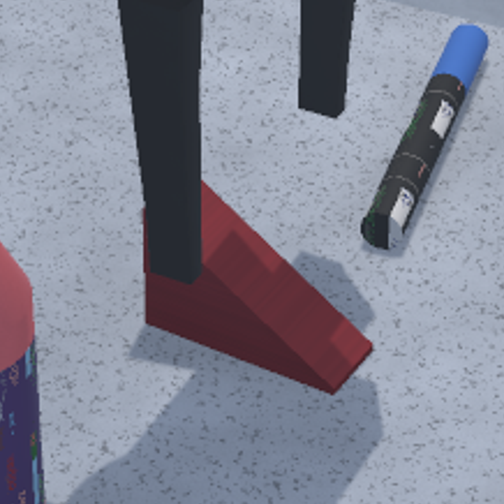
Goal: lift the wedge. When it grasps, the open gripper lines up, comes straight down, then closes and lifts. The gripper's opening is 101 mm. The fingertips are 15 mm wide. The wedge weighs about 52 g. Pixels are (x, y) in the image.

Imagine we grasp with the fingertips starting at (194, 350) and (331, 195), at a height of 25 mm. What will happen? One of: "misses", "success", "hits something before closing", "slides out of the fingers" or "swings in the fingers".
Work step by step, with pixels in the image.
Way in: clear.
The fingers overlap it by 7 mm from their tips.
Width at the pads: 27 mm
Once gripped, the pads press on it head-on.
Weight: about 52 g
Center of mass: (230, 288), 8 mm horizontally from the middle of where it's gripped
The pads can hold that.
Answer: success
